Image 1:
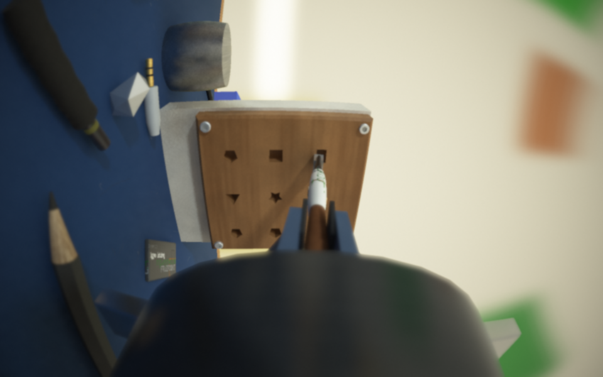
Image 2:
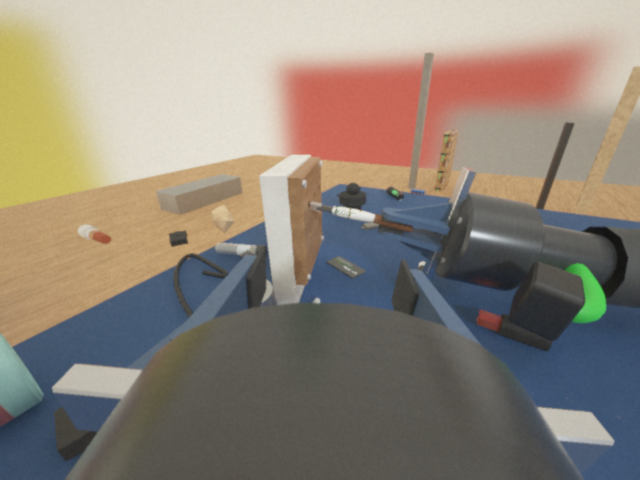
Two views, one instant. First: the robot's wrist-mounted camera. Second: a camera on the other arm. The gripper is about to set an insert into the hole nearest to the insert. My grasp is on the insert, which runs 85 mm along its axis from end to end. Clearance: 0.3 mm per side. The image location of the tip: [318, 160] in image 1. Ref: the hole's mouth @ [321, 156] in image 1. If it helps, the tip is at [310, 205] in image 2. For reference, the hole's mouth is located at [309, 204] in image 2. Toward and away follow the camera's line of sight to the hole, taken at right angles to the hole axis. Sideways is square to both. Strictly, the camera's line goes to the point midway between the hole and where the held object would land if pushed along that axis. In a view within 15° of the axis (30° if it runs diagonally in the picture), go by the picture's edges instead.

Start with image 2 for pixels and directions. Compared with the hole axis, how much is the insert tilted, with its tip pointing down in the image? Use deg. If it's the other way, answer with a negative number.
-10

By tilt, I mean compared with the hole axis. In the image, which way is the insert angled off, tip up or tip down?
Tip up

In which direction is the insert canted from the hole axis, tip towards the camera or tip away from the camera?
towards

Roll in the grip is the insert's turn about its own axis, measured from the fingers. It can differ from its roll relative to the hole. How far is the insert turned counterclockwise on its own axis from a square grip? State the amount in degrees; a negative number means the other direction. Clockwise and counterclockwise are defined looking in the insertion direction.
-1

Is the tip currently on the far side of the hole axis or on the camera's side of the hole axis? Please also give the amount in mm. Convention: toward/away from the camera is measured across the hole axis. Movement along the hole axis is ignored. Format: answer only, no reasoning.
2.6 mm to the far side

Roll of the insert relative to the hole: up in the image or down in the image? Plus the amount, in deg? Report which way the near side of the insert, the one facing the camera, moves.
2 deg up
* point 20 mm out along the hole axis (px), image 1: [328, 172]
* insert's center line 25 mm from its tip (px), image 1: [317, 181]
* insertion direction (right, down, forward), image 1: [-0.12, -0.48, 0.87]
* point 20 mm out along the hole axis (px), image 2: [332, 205]
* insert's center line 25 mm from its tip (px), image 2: [339, 211]
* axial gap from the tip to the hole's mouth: 0.6 mm
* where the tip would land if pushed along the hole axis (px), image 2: [309, 205]
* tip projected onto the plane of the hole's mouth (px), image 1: [318, 160]

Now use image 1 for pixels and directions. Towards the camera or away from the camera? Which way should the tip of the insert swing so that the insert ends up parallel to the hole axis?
towards

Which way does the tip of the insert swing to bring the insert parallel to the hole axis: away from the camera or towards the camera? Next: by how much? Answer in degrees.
5 deg towards
